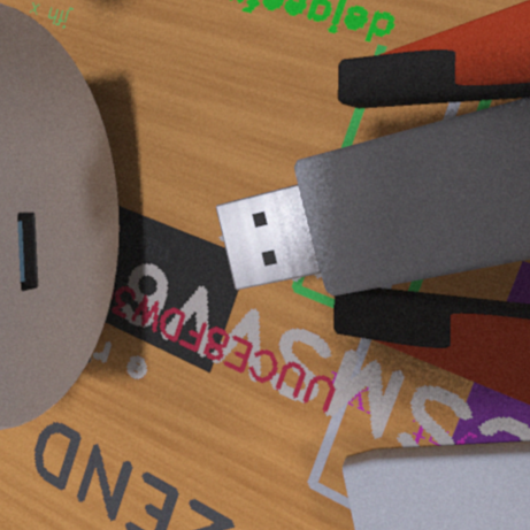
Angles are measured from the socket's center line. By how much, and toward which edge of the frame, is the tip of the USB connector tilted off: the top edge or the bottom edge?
10.8° toward the bottom edge
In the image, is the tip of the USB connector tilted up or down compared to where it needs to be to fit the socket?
down
